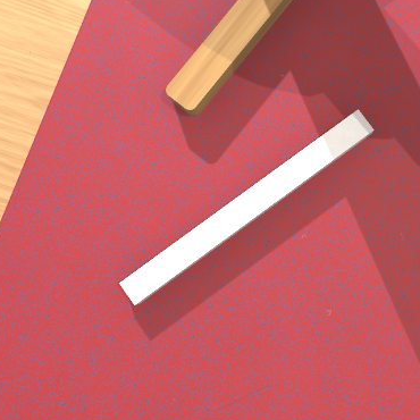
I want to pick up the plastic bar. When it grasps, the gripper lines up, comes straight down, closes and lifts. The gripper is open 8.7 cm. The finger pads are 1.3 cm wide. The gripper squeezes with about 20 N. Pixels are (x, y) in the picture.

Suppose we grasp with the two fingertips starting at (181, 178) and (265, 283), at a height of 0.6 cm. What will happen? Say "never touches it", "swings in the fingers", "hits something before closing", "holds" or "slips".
holds
